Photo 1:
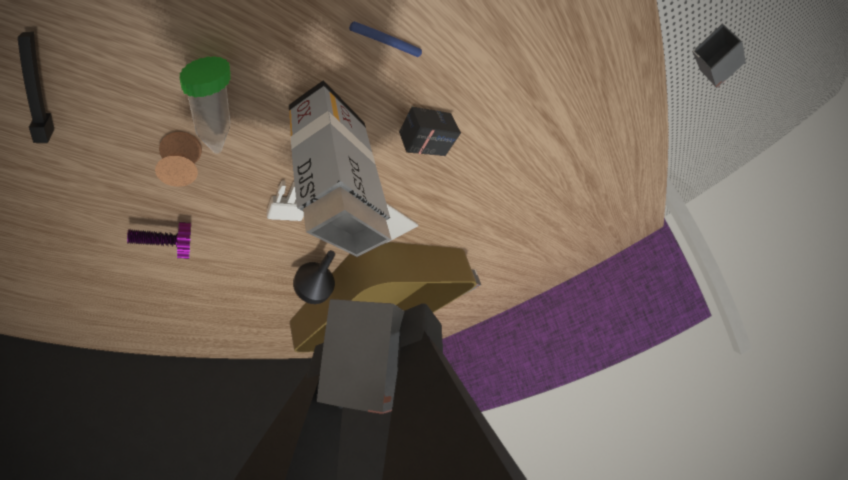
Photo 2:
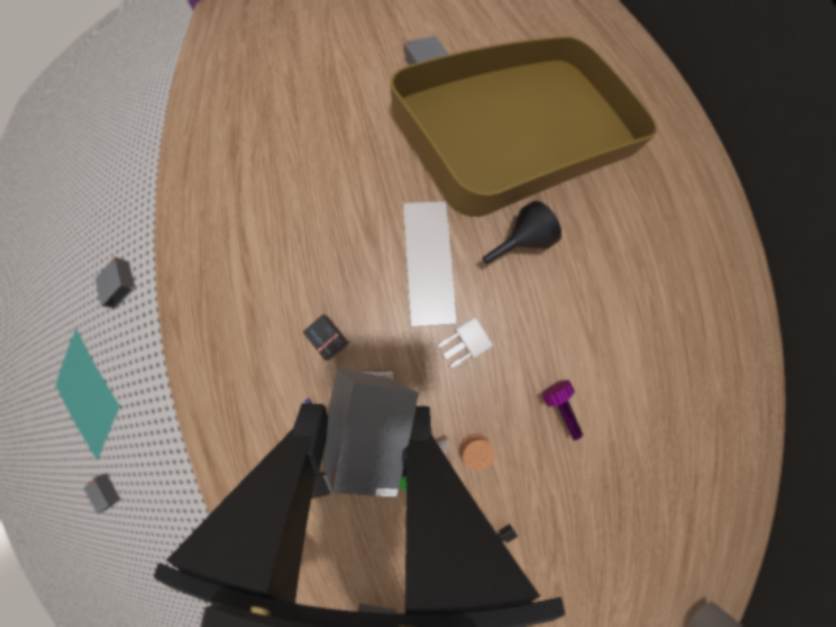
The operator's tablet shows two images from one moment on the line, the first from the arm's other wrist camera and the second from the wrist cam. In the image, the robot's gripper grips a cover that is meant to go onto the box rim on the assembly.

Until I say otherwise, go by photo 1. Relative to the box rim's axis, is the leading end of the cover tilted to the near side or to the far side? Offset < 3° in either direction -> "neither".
near side

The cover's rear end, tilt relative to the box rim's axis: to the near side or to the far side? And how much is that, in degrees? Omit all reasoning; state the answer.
far side, 7°

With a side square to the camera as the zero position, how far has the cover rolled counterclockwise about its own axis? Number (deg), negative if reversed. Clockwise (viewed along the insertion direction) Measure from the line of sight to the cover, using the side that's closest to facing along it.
20

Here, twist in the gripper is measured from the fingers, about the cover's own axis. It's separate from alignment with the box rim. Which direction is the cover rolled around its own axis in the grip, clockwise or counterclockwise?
clockwise

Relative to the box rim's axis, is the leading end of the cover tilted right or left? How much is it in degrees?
right, 21°

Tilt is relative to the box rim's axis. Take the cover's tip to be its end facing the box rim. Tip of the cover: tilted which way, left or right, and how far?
21° to the right

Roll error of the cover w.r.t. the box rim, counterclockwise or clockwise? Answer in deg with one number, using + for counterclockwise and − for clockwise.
-12

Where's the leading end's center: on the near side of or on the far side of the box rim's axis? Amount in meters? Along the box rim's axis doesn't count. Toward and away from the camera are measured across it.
far side, 0.0047 m

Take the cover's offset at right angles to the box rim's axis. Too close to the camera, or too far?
Too far.

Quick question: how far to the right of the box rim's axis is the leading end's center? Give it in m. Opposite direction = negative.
0.0038

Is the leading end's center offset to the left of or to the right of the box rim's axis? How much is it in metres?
right, 0.0038 m
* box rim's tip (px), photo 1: x=351, y=236
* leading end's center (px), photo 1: x=380, y=311
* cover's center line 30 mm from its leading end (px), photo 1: x=371, y=394
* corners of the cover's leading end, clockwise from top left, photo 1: x=330, y=298, x=393, y=303, x=420, y=321, x=370, y=318
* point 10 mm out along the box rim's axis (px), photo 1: x=356, y=259
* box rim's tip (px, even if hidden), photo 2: x=366, y=415
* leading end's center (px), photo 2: x=353, y=416
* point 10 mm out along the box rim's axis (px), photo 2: x=363, y=420
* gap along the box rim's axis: 0.0303 m
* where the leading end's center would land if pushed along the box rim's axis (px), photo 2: x=363, y=404
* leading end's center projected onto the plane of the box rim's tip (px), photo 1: x=362, y=239
